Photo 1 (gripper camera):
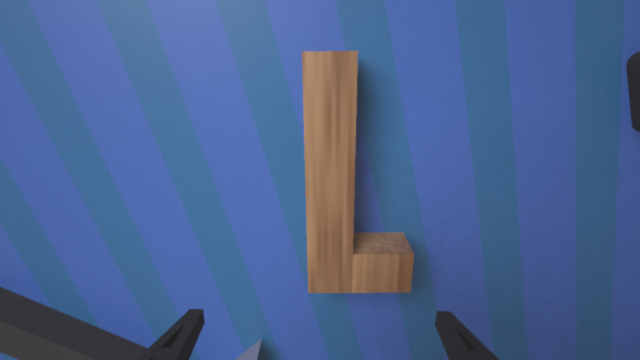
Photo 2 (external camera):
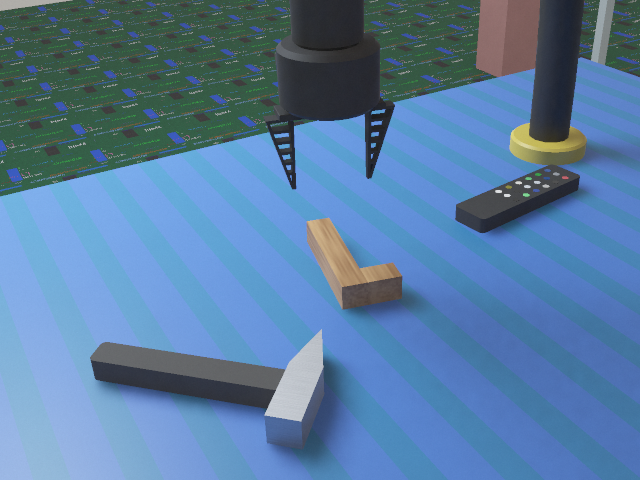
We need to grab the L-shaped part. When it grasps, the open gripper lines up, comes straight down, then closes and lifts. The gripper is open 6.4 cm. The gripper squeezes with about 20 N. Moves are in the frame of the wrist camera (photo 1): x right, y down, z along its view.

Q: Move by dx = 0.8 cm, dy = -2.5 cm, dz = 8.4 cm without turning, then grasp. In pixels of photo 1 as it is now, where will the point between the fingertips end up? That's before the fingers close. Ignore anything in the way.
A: (334, 204)

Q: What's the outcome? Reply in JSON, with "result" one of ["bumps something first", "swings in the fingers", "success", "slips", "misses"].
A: {"result": "success"}

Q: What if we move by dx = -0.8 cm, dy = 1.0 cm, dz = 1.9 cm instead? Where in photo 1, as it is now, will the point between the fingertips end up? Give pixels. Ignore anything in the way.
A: (296, 322)

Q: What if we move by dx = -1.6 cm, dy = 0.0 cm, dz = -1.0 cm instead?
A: (256, 334)
